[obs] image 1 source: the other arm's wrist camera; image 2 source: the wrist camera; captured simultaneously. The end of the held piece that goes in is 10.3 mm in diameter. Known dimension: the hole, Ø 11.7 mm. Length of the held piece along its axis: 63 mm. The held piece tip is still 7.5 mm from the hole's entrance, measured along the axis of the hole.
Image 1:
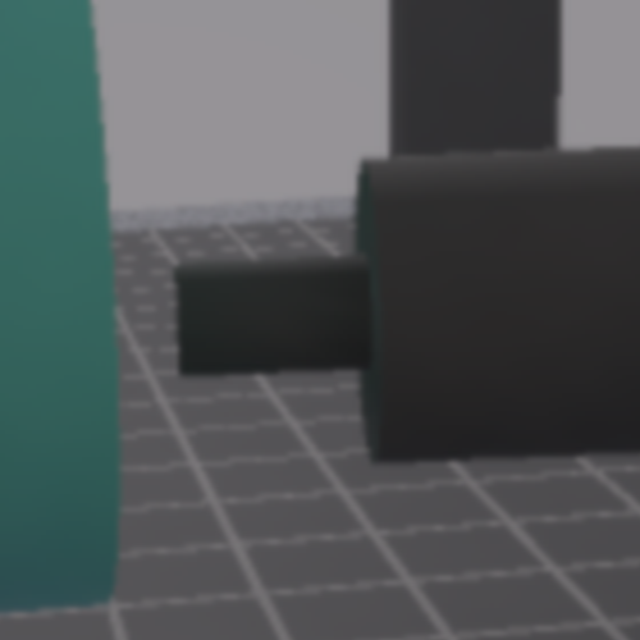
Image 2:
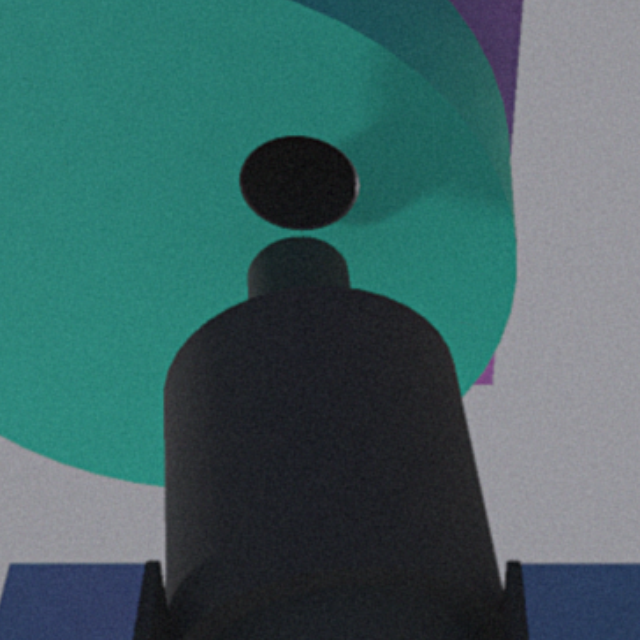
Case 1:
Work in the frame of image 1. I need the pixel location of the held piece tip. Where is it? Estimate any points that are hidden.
(176, 320)
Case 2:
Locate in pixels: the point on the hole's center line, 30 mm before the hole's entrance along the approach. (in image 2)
(277, 398)
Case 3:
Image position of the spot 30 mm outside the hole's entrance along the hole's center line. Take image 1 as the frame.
(423, 361)
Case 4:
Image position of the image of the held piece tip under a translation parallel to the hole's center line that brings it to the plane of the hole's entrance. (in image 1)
(93, 326)
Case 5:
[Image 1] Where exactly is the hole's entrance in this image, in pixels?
(96, 384)
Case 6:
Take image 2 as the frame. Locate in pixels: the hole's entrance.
(299, 184)
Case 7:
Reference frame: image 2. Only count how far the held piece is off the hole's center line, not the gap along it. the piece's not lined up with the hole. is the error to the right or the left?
to the right
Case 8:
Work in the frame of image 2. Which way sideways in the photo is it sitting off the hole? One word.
right
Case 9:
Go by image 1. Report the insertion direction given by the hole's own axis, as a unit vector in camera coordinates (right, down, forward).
[-0.99, 0.08, -0.10]
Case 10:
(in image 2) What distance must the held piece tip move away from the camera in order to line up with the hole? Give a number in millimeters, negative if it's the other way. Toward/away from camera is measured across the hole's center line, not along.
-5.4
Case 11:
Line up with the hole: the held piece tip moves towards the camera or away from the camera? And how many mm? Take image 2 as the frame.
5.4 mm towards
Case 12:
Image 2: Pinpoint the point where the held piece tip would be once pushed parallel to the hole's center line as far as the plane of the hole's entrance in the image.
(302, 225)
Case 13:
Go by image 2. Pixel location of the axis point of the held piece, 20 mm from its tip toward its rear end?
(314, 418)
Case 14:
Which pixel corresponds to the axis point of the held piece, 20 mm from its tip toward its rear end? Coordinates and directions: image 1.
(401, 310)
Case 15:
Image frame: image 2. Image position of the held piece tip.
(297, 273)
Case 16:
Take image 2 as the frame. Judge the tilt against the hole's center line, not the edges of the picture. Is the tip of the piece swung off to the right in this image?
No.
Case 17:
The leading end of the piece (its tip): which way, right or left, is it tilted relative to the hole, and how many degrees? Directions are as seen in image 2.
Left, 8°
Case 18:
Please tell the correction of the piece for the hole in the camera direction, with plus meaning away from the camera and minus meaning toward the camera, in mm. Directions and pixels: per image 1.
+1.4 mm
